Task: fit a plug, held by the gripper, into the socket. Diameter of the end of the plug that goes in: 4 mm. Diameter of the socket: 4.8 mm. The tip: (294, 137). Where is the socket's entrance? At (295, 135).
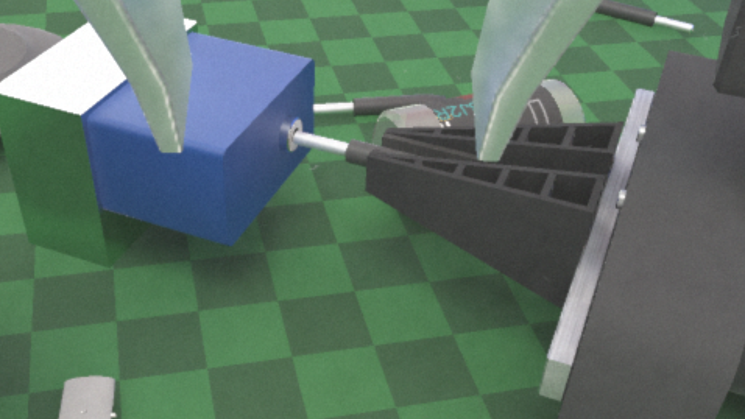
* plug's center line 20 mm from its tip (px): (355, 152)
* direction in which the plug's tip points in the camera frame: [-0.92, -0.28, 0.27]
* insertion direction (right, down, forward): [-0.92, -0.28, 0.27]

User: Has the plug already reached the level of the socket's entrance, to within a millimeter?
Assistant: yes
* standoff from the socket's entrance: 0.6 mm
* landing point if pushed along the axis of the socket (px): (293, 136)

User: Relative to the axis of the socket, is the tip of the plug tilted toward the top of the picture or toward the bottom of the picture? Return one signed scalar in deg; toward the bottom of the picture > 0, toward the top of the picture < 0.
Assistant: 0.0

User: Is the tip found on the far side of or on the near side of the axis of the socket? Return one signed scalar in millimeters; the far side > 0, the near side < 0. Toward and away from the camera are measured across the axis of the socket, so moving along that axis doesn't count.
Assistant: -1.7
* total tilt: 0.0 deg
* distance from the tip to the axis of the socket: 1.8 mm
